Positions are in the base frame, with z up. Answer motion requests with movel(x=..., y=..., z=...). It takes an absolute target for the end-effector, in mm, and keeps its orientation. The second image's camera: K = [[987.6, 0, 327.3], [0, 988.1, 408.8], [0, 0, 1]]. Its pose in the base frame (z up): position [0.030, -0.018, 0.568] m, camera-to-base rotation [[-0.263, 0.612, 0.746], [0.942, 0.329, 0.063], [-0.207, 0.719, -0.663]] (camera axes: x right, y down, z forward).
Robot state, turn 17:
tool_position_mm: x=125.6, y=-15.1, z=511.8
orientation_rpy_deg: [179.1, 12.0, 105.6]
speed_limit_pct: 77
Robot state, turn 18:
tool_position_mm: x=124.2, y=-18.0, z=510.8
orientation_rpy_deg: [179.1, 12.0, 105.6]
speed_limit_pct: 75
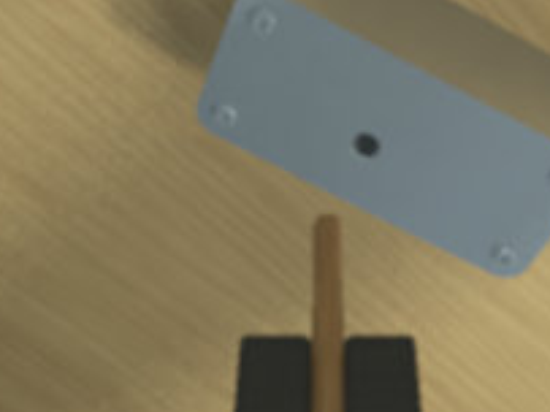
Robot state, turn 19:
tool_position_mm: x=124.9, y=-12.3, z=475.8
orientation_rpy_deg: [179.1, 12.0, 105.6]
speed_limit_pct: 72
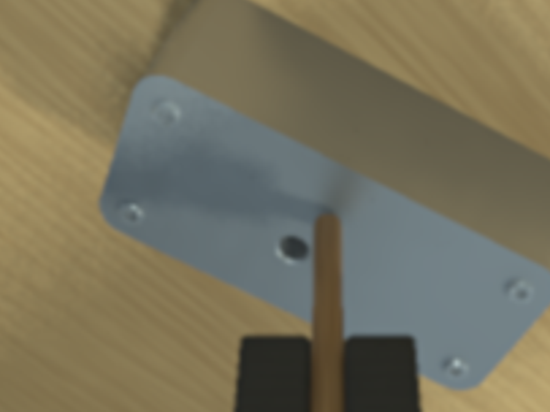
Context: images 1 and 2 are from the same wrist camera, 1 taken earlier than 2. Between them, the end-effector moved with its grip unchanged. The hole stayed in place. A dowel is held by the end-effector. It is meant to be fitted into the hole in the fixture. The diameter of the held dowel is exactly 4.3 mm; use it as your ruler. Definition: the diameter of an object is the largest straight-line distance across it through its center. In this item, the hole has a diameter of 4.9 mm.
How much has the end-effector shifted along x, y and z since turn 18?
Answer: x=0.7, y=5.7, z=-35.0
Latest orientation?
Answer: [179.1, 12.0, 105.6]
